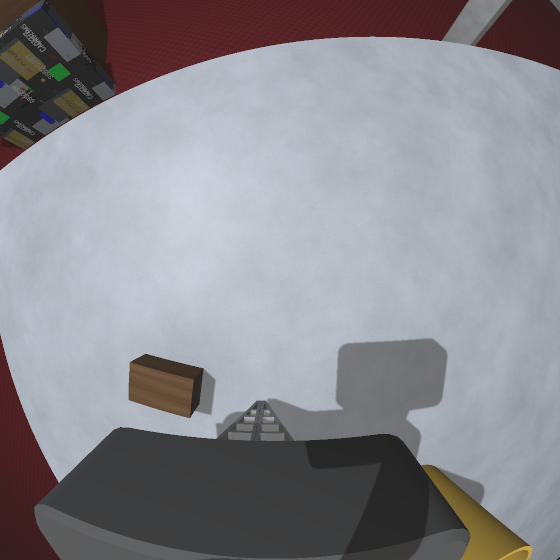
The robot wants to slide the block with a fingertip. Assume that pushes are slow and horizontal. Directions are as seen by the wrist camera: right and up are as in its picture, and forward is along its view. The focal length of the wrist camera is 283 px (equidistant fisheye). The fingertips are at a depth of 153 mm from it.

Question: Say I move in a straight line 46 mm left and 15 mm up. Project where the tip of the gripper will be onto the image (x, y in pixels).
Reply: (184, 381)

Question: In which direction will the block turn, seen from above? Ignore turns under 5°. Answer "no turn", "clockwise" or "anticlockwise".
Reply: anticlockwise

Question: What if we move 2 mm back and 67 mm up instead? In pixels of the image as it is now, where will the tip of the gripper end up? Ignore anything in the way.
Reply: (260, 295)
